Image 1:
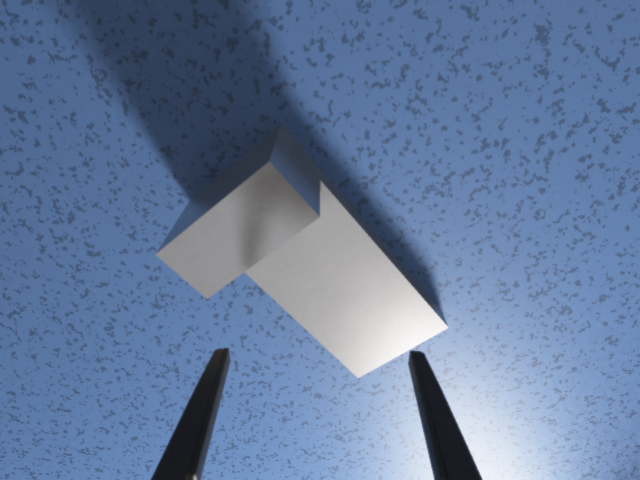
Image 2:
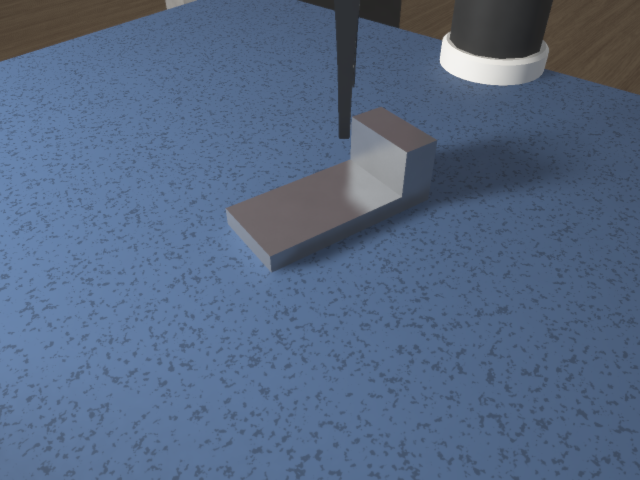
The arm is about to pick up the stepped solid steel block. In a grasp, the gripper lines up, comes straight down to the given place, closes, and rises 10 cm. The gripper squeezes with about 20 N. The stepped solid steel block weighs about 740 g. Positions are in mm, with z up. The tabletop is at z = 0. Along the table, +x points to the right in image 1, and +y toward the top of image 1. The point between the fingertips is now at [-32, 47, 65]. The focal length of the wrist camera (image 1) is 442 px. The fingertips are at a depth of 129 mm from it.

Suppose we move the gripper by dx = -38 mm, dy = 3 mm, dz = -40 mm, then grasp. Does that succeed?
No

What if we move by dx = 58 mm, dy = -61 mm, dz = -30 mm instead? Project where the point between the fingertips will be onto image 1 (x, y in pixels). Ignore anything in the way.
[458, 413]

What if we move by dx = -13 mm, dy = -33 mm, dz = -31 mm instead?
[287, 360]

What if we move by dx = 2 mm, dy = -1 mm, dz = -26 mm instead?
[326, 304]

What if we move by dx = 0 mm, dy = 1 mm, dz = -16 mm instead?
[319, 318]

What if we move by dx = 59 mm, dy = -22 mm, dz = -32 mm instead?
[475, 339]

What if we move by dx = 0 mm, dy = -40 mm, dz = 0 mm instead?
[319, 444]
